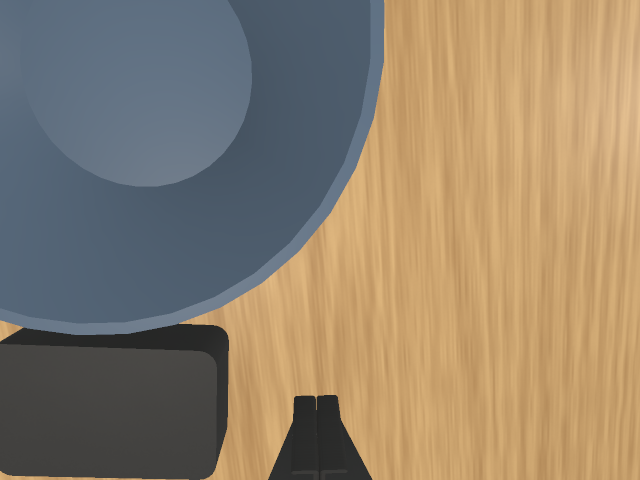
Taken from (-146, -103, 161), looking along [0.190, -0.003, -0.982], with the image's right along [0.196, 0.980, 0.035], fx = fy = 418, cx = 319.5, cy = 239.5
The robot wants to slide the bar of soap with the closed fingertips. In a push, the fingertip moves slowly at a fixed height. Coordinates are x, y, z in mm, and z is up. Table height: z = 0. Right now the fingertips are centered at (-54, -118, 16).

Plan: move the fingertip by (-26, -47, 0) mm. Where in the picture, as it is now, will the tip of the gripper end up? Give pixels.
(177, 370)

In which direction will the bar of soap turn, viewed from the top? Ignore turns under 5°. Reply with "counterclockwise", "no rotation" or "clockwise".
counterclockwise
